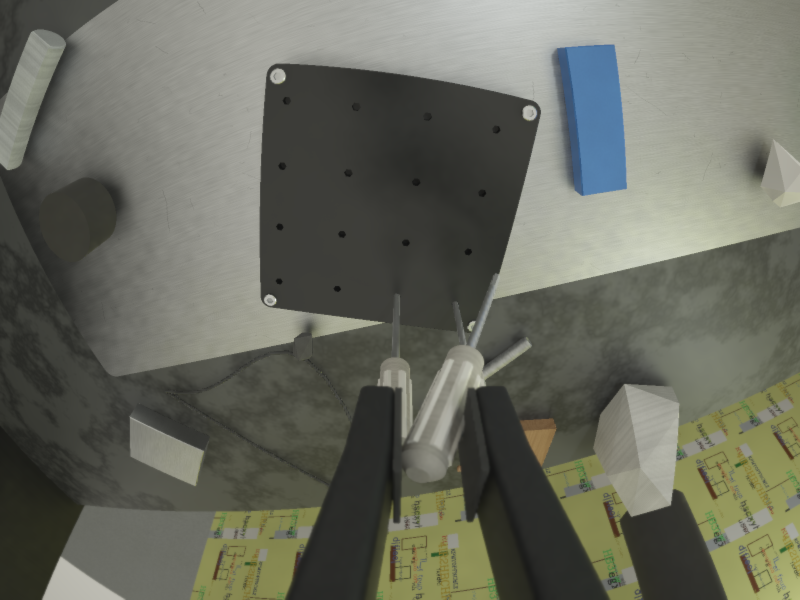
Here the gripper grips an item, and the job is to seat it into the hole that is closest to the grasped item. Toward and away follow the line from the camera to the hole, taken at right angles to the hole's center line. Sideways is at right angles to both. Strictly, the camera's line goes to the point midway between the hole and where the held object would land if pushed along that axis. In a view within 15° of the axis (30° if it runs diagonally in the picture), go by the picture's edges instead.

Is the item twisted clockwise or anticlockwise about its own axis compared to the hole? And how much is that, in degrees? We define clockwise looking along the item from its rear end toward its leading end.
Hard to tell from this view: somewhere between 2° anticlockwise and 42° anticlockwise. I'd look again from closer, or from another side.
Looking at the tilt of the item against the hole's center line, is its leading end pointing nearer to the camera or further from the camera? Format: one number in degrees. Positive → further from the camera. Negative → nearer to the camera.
9
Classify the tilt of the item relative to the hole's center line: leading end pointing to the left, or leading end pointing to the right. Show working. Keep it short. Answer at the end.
Leading end at (496, 276)
50 mm back along its center line: (470, 348)
If it were straight, that would be at (527, 354)
The difference has a component of 52.4 px to the left
At about 3.31 px/mm, that's 52.4 / 3.31 = 15.8 mm
Its rear end leans asin(15.8 / 50) = 18° that way, so its leading end points to the right
So: right
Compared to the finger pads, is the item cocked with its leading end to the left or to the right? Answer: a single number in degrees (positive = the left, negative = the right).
-20
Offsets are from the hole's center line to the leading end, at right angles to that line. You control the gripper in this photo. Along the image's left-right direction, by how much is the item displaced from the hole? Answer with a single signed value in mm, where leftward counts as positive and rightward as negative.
-7.7 mm
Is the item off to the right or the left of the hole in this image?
The right
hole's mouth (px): (468, 251)
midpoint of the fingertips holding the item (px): (432, 418)
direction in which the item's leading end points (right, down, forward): [0.35, -0.48, 0.80]
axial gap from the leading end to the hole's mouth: 26.6 mm
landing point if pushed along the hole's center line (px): (485, 249)
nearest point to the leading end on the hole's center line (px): (477, 279)
